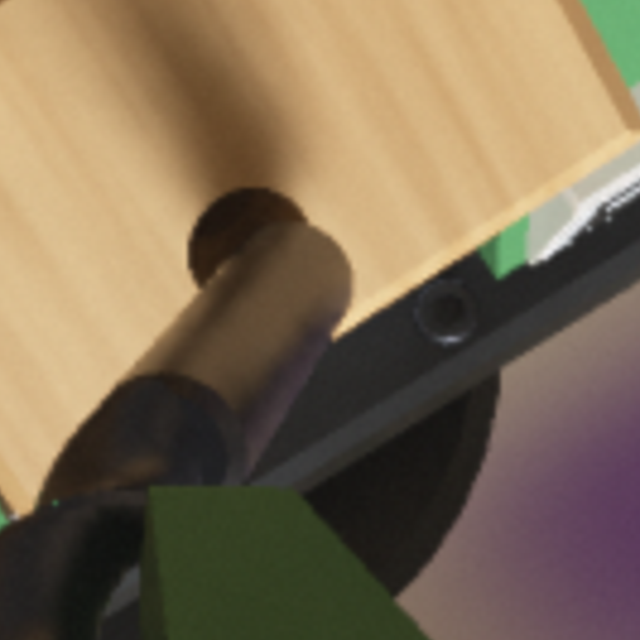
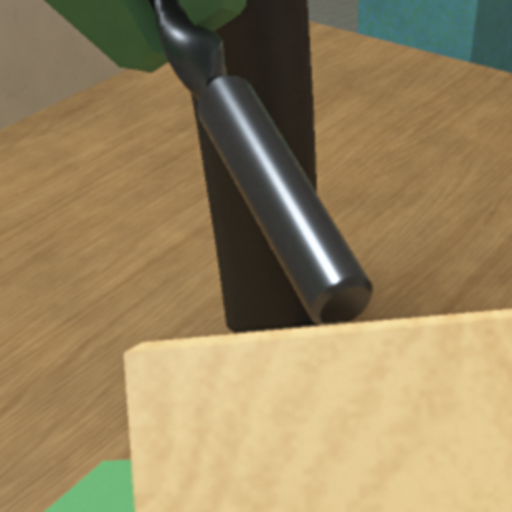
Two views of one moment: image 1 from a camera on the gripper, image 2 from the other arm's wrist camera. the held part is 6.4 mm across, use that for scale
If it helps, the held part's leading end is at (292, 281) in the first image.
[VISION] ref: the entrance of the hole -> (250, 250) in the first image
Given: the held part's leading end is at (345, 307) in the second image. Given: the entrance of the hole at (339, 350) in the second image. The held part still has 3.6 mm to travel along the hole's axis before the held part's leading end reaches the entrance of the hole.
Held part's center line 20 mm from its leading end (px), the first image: (214, 386)
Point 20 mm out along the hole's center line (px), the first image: (336, 361)
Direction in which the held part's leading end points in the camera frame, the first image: [0.26, -0.32, 0.91]
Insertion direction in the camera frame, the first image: [-0.10, -0.35, 0.93]
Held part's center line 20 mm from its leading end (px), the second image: (260, 162)
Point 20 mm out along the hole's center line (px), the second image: (313, 160)
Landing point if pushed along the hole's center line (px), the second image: (350, 343)
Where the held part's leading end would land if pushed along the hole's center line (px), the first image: (278, 263)
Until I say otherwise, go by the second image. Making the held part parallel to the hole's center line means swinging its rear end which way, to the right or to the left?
Right
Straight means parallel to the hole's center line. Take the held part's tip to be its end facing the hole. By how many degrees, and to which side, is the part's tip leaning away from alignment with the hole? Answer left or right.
18.6 degrees, right
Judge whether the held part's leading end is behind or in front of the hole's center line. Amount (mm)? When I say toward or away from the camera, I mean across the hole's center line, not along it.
1 mm in front
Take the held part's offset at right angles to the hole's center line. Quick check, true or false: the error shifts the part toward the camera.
True
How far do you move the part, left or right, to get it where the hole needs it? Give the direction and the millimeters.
1 mm left
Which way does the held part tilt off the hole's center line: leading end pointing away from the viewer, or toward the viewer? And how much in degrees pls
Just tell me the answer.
10.7 degrees toward
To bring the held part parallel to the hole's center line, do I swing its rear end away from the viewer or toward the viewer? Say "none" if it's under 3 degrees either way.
Toward
